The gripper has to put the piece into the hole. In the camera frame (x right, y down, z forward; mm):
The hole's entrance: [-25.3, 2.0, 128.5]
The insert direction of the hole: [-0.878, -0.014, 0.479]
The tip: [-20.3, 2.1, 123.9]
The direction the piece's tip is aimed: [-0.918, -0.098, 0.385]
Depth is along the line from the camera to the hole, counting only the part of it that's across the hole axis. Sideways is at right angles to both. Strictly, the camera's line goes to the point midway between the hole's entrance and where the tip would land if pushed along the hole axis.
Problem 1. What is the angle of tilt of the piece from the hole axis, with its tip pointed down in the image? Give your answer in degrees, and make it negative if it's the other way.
-5
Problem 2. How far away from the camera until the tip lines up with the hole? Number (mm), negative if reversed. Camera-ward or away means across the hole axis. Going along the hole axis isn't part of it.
1.6
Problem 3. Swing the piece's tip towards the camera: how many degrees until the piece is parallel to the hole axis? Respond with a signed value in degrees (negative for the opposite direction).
-6
